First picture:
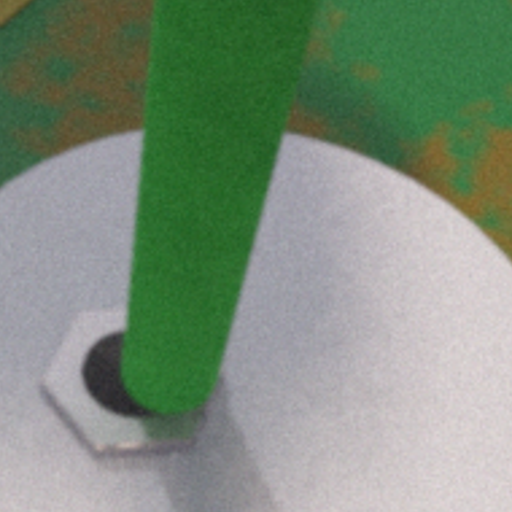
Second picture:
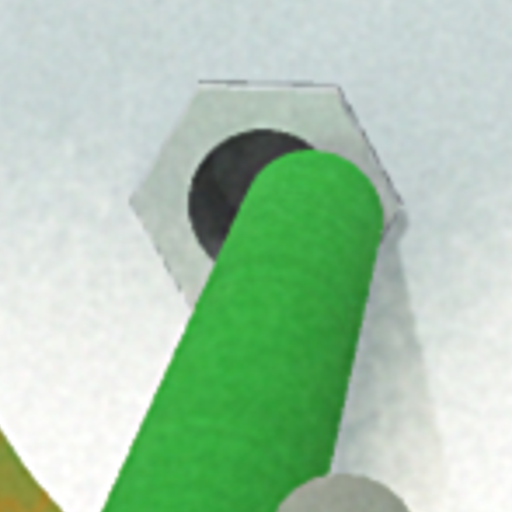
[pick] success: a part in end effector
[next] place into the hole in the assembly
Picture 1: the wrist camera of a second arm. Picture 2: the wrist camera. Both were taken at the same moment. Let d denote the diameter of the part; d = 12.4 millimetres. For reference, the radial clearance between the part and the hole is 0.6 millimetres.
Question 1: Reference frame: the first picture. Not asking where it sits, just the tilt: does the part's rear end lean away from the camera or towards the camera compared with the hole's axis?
Towards
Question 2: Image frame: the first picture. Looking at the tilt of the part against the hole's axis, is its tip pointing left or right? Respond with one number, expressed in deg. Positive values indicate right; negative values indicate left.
1.3
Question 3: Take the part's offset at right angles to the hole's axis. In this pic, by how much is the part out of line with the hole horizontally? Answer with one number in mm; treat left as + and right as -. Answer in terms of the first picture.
-4.4 mm
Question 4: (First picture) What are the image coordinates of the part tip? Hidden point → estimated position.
(170, 369)
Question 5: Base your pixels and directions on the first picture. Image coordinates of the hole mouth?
(134, 373)
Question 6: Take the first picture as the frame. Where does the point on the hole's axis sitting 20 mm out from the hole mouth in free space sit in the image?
(151, 274)
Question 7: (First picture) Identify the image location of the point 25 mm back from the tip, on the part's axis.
(189, 262)
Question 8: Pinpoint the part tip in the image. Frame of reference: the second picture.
(313, 218)
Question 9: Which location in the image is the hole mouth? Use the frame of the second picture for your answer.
(264, 205)
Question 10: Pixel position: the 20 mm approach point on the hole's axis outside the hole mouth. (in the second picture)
(249, 249)
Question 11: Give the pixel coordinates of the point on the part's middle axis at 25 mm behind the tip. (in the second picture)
(281, 311)
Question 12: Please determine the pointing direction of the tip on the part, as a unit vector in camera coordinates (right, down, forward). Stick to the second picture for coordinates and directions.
[0.12, -0.32, 0.94]
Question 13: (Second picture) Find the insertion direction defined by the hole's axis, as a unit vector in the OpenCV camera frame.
[0.07, -0.22, 0.97]
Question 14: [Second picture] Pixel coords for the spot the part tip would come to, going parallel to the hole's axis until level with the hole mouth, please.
(313, 215)
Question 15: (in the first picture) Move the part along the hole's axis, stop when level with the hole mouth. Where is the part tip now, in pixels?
(168, 375)
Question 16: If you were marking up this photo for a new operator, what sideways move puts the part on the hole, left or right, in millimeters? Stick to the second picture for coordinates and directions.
Left, 4.3 mm
